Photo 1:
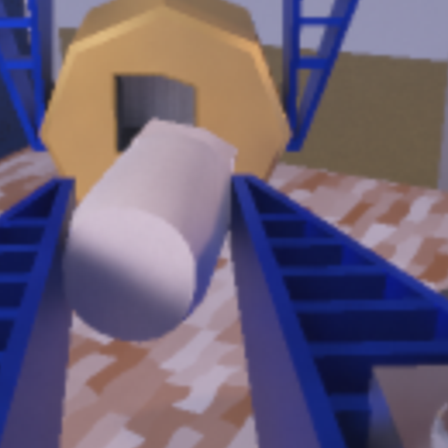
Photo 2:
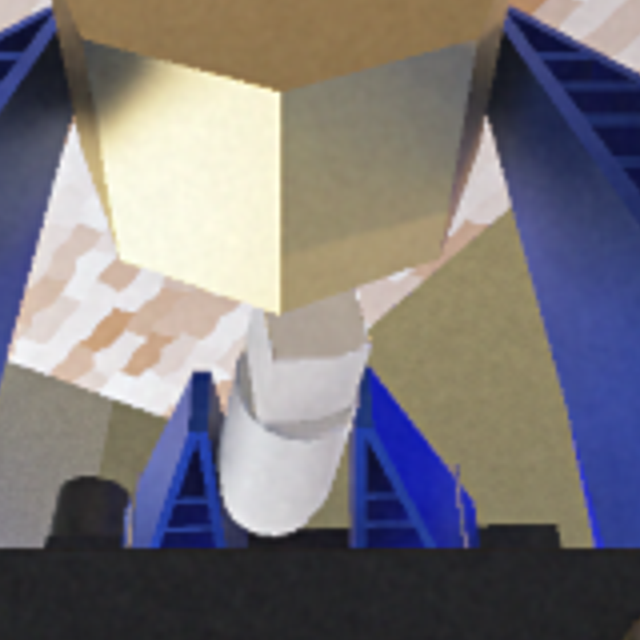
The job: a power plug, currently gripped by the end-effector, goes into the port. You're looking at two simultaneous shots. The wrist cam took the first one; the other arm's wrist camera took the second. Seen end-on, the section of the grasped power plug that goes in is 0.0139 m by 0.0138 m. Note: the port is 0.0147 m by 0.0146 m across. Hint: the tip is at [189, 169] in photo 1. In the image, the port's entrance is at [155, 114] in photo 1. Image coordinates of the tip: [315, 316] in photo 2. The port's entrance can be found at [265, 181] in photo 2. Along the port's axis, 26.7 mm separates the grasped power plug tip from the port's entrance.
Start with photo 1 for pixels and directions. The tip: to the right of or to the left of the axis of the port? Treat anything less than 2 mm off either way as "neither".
right
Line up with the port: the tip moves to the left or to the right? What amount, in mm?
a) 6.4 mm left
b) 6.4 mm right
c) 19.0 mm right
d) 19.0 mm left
a
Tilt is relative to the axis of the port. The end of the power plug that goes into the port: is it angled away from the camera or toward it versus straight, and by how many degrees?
Away from the camera, 5°
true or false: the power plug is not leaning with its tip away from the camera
false
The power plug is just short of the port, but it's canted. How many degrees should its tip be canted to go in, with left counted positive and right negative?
+10°
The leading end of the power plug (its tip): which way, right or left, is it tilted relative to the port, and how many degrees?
Right, 10°
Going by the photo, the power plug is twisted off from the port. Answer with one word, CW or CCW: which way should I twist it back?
CCW
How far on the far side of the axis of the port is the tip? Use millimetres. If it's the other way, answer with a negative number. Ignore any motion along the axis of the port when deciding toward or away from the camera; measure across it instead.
-0.6
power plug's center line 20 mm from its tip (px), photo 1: [164, 212]
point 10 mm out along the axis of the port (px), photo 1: [152, 133]
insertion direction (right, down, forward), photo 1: [0.02, -0.46, 0.89]
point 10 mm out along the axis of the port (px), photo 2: [266, 236]
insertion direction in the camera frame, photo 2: [0.00, -0.75, -0.66]
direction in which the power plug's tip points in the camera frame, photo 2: [0.16, -0.80, -0.58]
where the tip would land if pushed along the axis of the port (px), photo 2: [320, 181]
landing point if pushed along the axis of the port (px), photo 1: [189, 114]
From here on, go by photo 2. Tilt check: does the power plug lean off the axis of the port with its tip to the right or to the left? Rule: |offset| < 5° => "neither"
right
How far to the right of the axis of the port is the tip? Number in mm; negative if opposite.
6.5
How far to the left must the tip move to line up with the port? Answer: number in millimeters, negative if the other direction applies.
6.5
